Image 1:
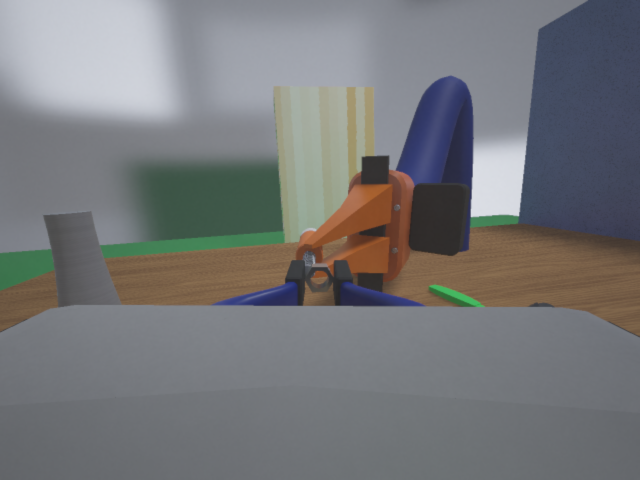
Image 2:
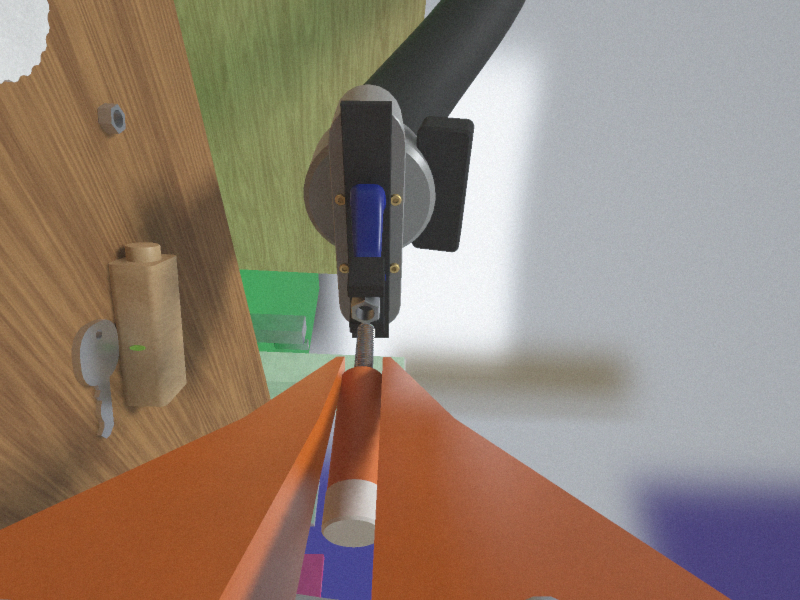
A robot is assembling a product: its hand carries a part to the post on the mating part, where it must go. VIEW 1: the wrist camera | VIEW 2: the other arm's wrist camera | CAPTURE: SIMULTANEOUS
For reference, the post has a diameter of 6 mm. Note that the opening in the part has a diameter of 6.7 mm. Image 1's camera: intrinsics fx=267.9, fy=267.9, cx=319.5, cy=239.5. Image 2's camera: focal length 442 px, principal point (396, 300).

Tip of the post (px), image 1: (308, 271)
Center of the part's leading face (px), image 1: (318, 275)
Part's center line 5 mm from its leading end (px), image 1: (319, 279)
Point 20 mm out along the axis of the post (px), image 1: (306, 291)
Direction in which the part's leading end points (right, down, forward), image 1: [-0.05, -0.15, 0.99]
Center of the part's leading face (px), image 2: (365, 313)
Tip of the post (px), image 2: (366, 329)
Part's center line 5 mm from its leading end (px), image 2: (366, 303)
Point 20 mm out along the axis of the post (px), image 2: (368, 294)
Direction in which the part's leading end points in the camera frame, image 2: [-0.03, 0.63, -0.77]
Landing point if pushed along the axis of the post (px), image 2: (364, 319)
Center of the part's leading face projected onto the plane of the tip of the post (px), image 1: (318, 272)
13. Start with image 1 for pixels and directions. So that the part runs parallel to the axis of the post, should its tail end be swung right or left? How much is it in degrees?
Left, 2°
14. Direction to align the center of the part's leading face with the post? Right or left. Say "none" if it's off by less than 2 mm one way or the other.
Left
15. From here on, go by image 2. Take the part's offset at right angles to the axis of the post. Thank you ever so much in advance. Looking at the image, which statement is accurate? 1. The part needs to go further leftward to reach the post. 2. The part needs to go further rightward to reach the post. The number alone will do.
2
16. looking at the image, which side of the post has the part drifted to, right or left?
left
